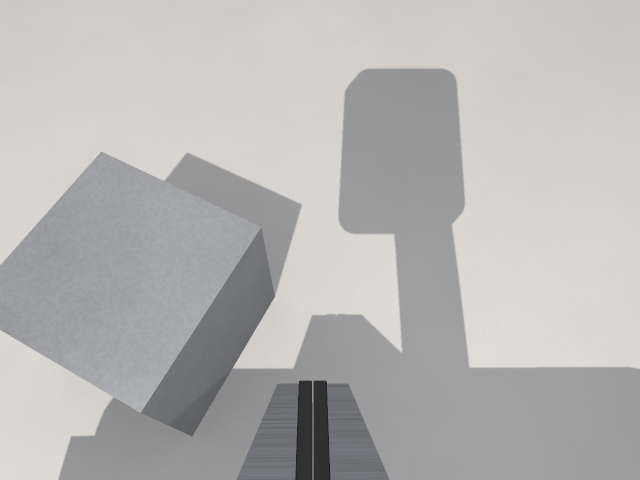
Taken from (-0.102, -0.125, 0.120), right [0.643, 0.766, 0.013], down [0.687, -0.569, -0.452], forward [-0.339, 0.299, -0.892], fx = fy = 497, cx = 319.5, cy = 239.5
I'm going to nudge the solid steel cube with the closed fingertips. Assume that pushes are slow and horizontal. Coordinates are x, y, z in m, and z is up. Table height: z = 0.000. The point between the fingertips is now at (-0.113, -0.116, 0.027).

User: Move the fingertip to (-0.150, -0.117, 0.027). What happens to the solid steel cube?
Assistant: It slides, and turns counterclockwise by about 15° (seen from above).

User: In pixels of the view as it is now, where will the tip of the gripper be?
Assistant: (195, 259)

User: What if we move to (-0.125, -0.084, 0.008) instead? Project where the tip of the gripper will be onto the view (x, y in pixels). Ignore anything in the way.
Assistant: (383, 284)

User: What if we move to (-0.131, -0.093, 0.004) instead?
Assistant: (338, 295)

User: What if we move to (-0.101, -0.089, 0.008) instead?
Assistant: (443, 377)

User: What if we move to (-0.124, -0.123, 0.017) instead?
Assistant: (254, 388)

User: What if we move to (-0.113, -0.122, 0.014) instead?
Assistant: (293, 431)
